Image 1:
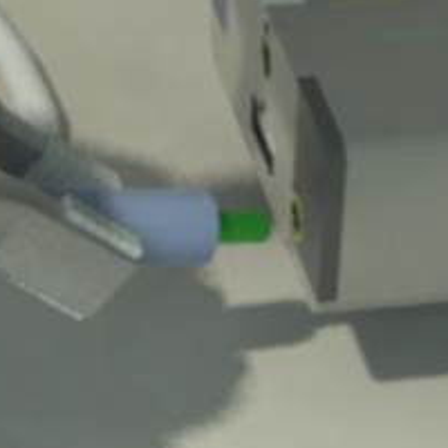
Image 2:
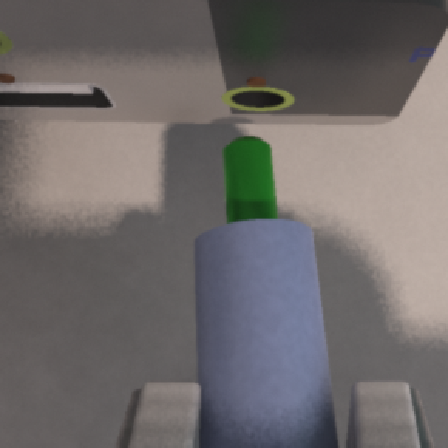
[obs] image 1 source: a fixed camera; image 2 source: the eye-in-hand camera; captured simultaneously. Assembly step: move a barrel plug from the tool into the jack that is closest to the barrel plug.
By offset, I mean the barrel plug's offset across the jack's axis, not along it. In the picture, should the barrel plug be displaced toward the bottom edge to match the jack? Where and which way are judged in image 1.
No

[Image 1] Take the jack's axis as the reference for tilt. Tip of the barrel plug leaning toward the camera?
No

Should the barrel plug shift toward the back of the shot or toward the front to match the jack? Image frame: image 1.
Toward the front

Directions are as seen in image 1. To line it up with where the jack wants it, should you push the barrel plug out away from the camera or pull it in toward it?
Pull in

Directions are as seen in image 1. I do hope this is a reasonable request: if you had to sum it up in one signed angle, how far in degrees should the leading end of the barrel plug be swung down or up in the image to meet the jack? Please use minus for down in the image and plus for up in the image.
+4°
